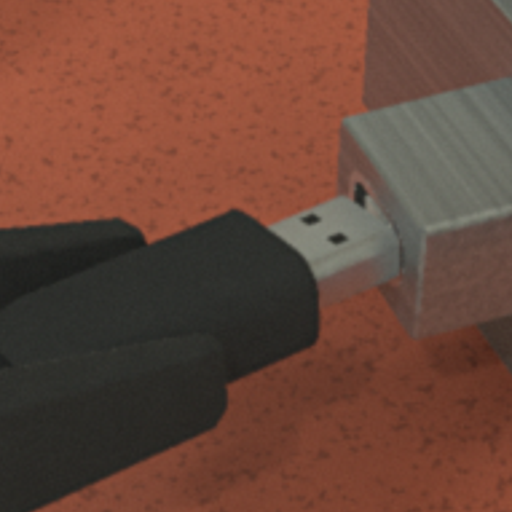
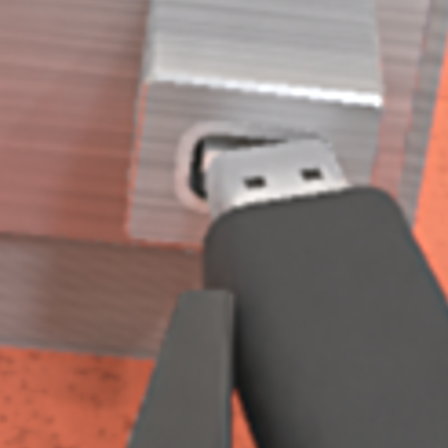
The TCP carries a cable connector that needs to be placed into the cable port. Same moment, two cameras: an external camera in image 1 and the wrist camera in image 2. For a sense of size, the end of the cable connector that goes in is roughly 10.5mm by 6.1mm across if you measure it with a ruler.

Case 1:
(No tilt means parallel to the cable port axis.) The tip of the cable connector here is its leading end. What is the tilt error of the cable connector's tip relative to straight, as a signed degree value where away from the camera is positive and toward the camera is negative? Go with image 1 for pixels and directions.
+9.6°

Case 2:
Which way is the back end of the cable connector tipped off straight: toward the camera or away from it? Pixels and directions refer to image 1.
The back end is tipped toward the camera.

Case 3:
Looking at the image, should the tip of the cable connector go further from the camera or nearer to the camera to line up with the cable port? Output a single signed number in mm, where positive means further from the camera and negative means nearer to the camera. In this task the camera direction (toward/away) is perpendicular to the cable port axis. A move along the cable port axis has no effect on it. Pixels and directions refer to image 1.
1.1

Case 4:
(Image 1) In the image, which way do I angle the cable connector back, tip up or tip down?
Tip down

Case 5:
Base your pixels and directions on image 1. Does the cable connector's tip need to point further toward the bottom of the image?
Yes

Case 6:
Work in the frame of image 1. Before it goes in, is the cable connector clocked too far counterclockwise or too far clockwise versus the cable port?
counterclockwise
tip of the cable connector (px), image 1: (369, 235)
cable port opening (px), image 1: (375, 228)
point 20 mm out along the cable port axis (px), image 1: (196, 274)
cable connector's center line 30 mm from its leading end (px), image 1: (124, 340)
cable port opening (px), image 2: (254, 171)
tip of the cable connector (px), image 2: (268, 176)
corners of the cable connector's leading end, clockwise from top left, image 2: (204, 152), (329, 134), (330, 199), (207, 218)
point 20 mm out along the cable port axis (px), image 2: (254, 310)
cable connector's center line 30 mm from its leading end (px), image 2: (362, 394)
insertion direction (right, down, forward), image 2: [-0.07, -0.36, 0.93]
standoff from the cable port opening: 1.2 mm
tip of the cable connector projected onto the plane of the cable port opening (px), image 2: (268, 168)
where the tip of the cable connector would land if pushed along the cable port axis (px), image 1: (380, 232)
